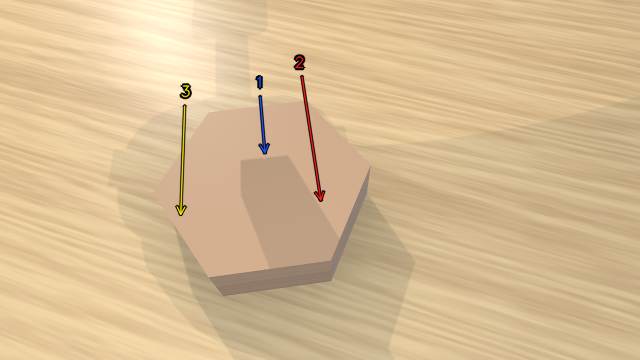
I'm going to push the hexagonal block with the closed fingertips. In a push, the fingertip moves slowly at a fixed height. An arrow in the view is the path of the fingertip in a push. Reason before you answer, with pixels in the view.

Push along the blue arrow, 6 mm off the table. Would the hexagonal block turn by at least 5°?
Center of mass: (267, 193)
Path: (260, 96) to (264, 152)
The line of the push goes through the center of mass.
That leaves almost no lever to turn it.
Answer: No
